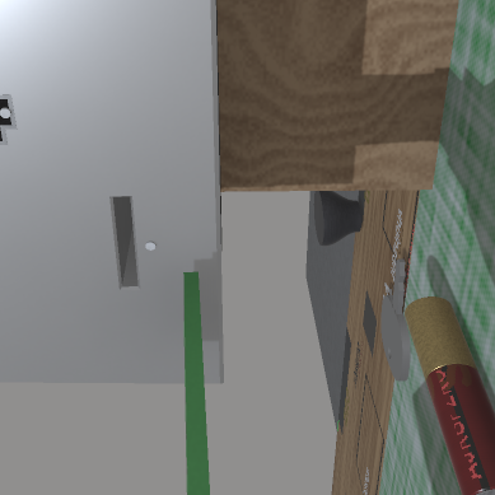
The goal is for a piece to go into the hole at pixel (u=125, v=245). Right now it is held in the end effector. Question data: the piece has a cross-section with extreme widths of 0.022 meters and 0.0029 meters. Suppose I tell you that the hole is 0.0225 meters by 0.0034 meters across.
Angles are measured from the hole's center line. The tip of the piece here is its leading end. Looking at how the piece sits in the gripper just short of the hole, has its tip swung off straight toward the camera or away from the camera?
Its tip has swung 2° away from the camera.
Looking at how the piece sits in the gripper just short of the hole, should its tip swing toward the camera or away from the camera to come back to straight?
Its tip should swing 2° toward the camera.
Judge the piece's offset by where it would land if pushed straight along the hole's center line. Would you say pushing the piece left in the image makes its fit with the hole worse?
No
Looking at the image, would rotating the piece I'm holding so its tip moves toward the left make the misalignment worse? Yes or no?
Yes
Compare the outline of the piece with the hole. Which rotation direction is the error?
Clockwise
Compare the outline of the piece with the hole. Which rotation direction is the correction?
Counterclockwise
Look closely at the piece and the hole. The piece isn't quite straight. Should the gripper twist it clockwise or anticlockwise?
anticlockwise
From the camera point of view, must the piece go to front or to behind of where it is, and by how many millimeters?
To front, 13.1 mm
